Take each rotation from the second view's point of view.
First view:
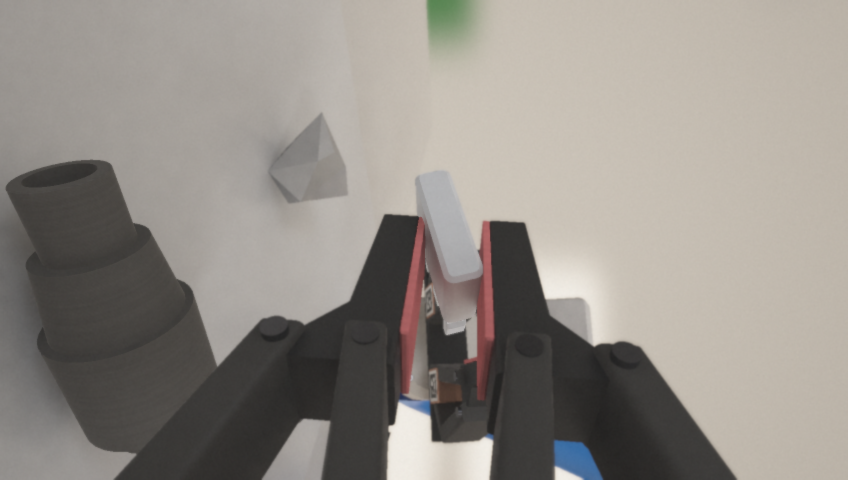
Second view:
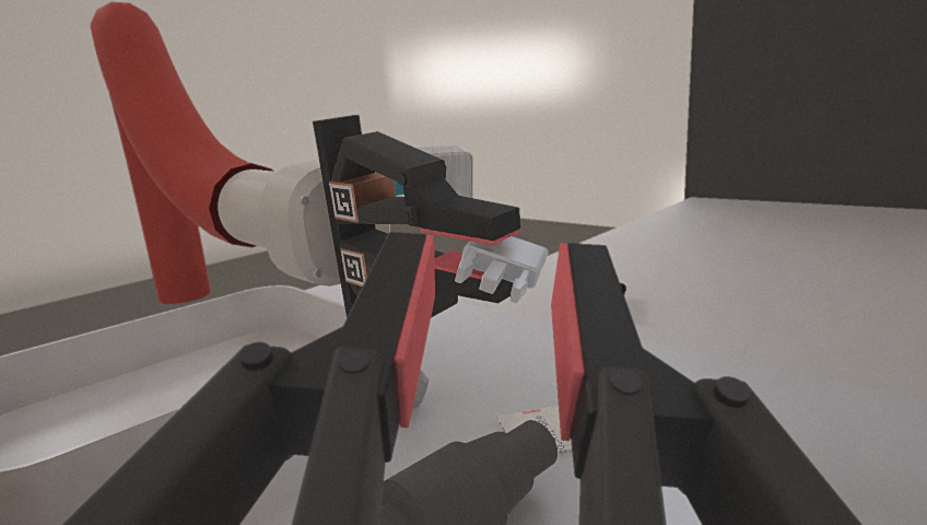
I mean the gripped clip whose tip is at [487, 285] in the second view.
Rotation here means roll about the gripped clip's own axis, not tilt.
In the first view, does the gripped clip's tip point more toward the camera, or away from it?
away

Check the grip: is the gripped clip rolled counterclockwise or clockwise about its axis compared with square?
clockwise
